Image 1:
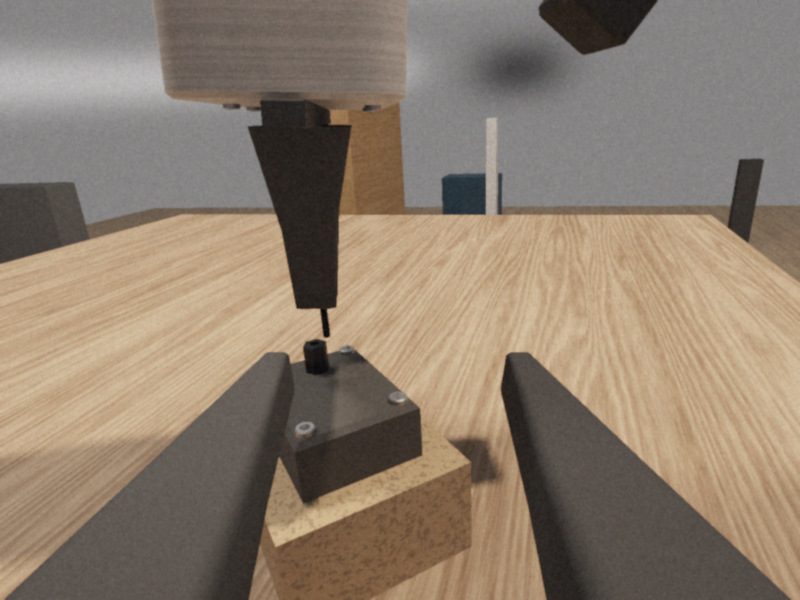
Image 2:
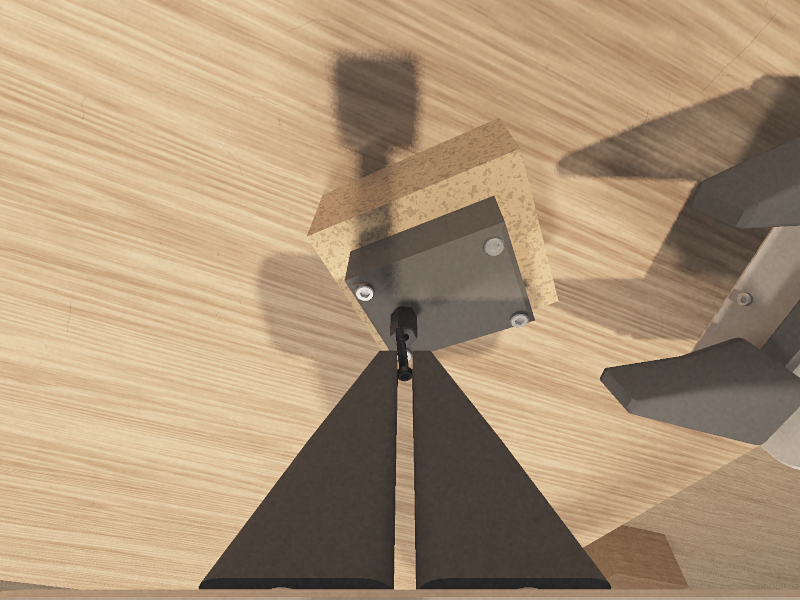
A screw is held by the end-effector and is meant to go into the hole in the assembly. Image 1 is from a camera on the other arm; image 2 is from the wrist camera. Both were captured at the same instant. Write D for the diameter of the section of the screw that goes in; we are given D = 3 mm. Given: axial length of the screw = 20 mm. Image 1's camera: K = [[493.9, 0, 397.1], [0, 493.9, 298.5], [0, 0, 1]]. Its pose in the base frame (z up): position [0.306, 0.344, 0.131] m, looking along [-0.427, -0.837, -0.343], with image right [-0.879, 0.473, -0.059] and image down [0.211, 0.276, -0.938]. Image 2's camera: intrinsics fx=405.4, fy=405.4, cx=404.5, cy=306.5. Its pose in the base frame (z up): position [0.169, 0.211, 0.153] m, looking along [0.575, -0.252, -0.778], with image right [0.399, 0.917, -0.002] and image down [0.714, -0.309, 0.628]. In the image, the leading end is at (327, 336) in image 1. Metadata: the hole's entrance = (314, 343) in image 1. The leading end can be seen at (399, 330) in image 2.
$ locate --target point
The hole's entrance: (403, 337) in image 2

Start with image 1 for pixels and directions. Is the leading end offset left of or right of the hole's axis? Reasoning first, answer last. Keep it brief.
Leading end at (327, 336), hole at (314, 343)
Gap along the axis ≈ 1.9 mm
Pushed straight in, it lands at (327, 340)
Its miss has a component of 13.3 px right
Scale that way ≈ 2.6 px/mm
Offset = 13.3 / 2.6 = 5.1 mm
Answer: right

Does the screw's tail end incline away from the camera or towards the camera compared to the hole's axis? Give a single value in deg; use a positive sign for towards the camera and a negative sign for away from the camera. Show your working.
If it were straight, the screw would be seen about 66° from end-on
It's seen about 61° from end-on
Its tail end leans 66 - 61 = 5° towards the camera, so its leading end points away from the camera
Answer: +5

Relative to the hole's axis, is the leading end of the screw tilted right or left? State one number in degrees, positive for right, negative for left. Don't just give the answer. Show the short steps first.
Leading end at (327, 336)
10 mm back along its center line: (324, 313)
If it were straight, that would be at (324, 312)
The difference has a component of 0.2 px left
At about 2.64 px/mm, that's 0.2 / 2.64 = 0.1 mm
Its tail end leans asin(0.1 / 10) = 1° that way, so its leading end points right
Answer: +1

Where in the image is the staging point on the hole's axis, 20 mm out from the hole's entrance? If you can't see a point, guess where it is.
(308, 294)

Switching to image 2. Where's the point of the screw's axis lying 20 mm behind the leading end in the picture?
(404, 375)

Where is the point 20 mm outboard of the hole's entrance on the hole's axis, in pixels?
(403, 382)

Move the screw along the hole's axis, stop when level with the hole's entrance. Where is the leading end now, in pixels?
(399, 326)
